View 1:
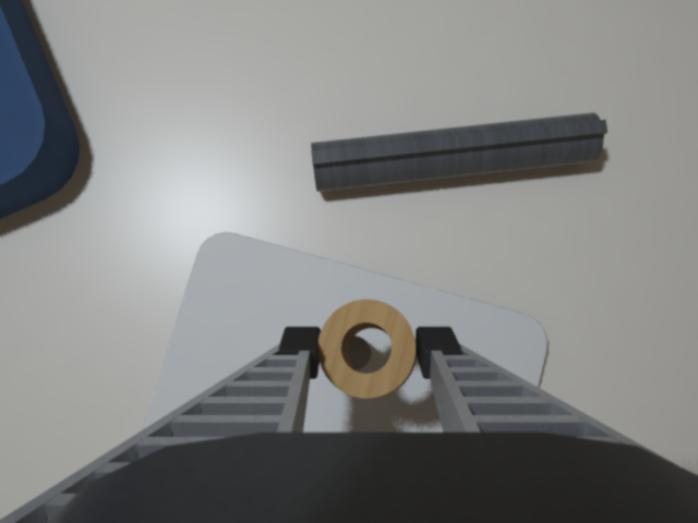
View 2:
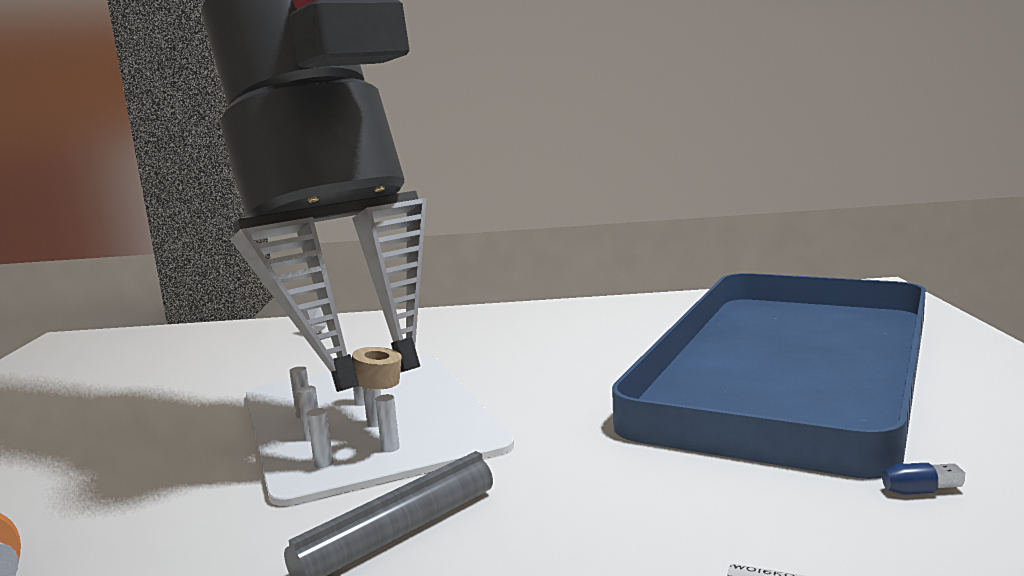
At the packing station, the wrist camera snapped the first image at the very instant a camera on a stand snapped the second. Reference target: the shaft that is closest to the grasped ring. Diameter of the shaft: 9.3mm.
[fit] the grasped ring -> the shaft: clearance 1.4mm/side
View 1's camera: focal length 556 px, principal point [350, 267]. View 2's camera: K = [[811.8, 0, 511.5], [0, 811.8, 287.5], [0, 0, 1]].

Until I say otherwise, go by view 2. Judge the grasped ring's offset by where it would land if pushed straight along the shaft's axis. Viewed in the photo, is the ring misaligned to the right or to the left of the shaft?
Left
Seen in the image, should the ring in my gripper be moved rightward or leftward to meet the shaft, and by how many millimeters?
Rightward, 3.5 mm
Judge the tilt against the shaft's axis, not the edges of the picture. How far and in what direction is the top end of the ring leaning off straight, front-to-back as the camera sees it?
2° toward the camera
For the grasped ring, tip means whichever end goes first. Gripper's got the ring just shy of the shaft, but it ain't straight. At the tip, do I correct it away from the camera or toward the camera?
Toward
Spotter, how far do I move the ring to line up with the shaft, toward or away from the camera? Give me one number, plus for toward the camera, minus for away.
-2.6 mm
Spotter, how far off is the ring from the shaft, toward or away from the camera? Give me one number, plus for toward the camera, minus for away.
+2.6 mm
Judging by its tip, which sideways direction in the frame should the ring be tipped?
Right
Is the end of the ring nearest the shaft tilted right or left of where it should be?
left
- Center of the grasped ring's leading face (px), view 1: [371, 351]
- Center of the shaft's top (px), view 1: [354, 352]
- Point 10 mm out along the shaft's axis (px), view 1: [354, 354]
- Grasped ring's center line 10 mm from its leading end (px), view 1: [367, 348]
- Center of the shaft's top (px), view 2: [384, 397]
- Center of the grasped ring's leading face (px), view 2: [375, 380]
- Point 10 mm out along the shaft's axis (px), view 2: [382, 378]
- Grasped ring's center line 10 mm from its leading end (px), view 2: [376, 361]
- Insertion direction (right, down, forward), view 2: [0.07, 0.96, 0.26]
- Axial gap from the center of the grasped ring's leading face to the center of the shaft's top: 10.8 mm
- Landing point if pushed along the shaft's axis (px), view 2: [377, 400]
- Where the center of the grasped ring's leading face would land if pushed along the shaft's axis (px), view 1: [370, 350]
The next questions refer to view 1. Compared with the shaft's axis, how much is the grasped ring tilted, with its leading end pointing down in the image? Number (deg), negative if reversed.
6
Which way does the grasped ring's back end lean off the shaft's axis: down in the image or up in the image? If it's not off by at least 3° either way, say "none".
Up
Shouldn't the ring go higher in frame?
No
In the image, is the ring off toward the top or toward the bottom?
Top
